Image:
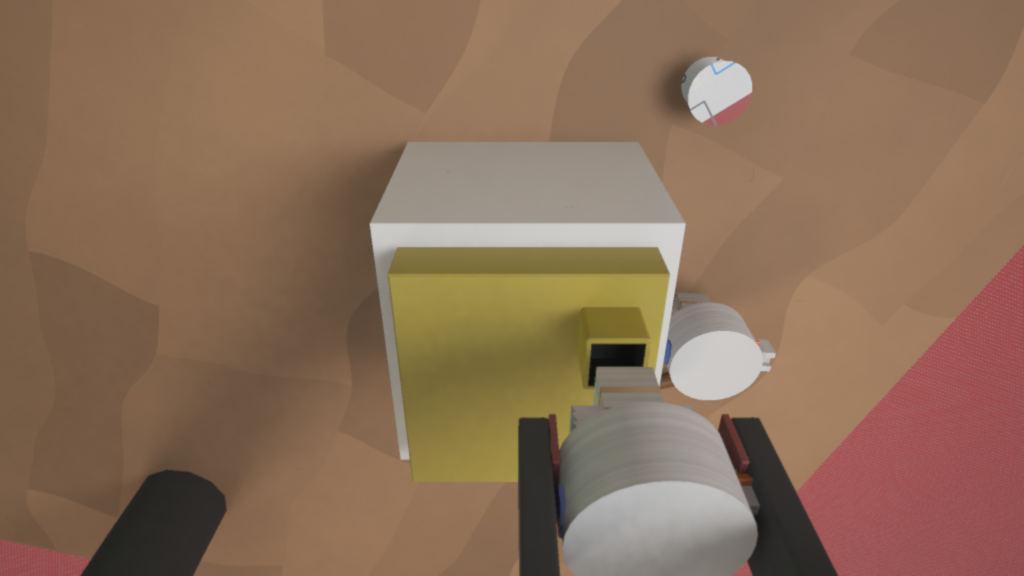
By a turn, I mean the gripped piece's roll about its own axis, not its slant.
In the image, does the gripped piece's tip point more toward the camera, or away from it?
away
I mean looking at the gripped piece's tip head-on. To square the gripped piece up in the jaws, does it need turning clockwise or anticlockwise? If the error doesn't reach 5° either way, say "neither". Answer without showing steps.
neither
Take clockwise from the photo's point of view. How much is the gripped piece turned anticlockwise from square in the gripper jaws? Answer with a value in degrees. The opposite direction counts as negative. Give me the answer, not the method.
0.0
